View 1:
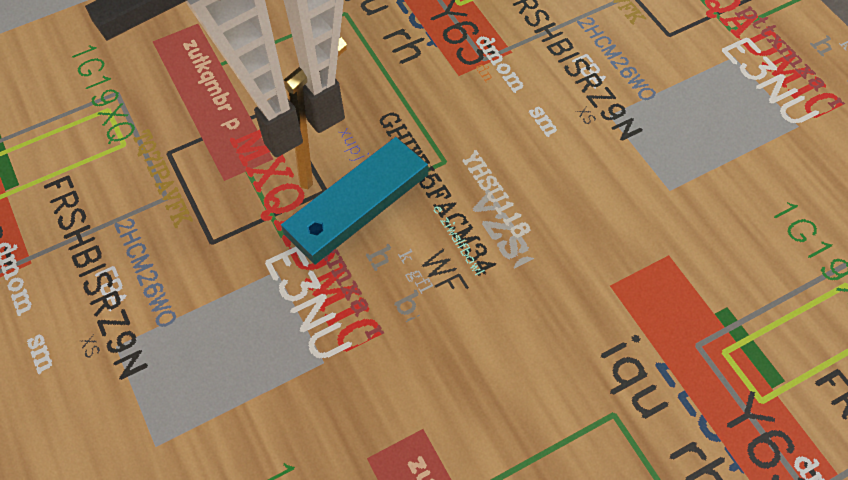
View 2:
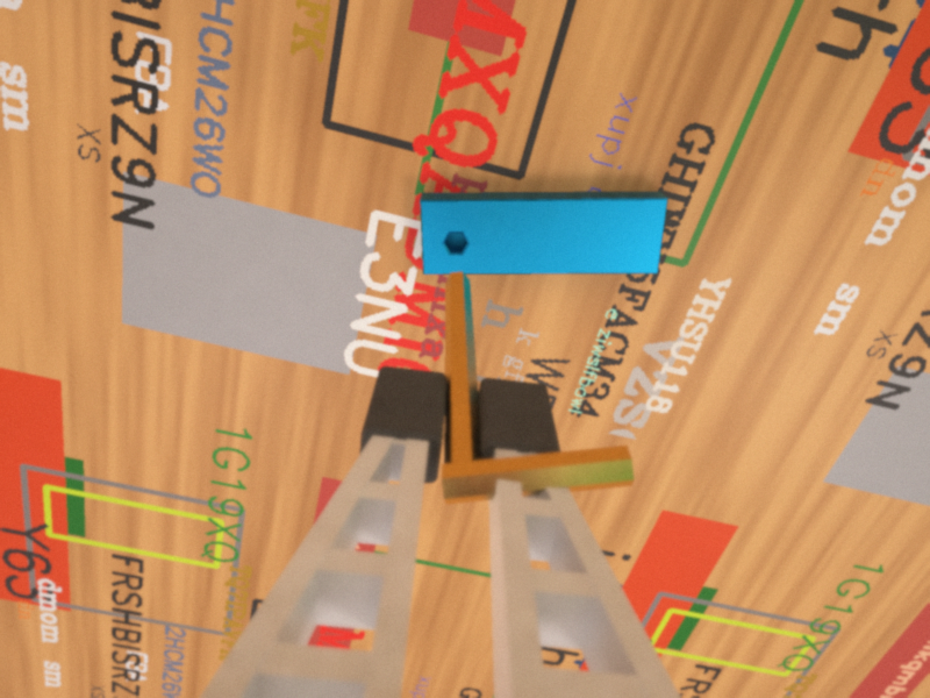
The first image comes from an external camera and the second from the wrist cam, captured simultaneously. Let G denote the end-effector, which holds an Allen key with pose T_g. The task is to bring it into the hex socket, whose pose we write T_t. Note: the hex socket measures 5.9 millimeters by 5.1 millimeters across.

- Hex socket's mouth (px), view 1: (315, 227)
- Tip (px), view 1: (306, 183)
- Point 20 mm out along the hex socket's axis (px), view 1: (308, 199)
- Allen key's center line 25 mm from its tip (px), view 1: (301, 145)
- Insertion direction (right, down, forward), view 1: [0.03, 0.50, 0.86]
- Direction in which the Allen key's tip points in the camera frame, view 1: [-0.06, 0.47, 0.88]
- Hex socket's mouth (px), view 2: (455, 243)
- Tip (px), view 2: (457, 281)
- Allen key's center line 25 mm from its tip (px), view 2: (459, 343)
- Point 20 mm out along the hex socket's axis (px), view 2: (453, 270)
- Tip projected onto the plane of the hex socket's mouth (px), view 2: (460, 240)
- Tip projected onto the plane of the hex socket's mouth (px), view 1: (316, 225)

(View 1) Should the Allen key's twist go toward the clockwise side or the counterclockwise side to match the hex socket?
clockwise

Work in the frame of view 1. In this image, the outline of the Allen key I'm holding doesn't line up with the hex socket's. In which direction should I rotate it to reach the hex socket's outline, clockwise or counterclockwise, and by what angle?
Clockwise, 6.1°.

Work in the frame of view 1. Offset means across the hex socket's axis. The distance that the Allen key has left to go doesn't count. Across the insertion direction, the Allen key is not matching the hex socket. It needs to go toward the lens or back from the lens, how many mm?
Toward the lens, 1.1 mm.

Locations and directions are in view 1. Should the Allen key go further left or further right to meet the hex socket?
left

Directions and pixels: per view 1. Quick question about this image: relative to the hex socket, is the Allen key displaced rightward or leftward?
It's displaced rightward.

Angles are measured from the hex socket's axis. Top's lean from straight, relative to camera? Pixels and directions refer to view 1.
3.4° toward the camera.

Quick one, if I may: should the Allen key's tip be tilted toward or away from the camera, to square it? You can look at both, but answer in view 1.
Toward

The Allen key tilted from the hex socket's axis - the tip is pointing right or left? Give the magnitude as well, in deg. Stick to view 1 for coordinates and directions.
3.9° left

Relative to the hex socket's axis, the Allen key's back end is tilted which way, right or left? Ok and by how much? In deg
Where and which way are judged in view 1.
3.9° right

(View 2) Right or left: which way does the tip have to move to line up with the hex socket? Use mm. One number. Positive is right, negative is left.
-1.0

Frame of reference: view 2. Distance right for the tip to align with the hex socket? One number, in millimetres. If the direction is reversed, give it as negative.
-1.0
